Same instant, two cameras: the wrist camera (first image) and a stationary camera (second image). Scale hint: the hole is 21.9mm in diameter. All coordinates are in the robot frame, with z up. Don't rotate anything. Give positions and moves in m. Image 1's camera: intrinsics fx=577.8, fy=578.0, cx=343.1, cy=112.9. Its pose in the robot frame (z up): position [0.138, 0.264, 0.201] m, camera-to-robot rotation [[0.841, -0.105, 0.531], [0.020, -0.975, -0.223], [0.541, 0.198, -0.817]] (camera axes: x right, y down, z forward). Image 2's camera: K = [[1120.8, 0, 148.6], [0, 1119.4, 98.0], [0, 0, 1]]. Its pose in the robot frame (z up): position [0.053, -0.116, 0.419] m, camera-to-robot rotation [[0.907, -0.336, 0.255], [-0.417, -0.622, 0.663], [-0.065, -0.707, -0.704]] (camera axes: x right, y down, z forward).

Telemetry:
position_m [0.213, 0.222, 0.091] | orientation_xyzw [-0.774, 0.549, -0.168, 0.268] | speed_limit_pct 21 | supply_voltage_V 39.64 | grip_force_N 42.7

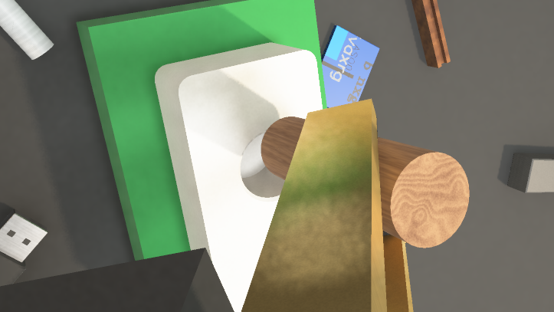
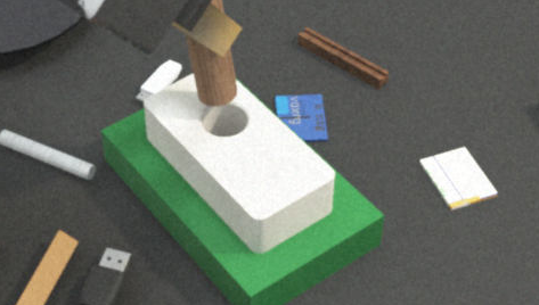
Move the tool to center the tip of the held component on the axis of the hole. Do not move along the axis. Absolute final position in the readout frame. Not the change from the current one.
[0.212, 0.214, 0.091]
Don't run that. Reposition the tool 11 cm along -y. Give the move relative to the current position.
[0.000, -0.110, 0.000]
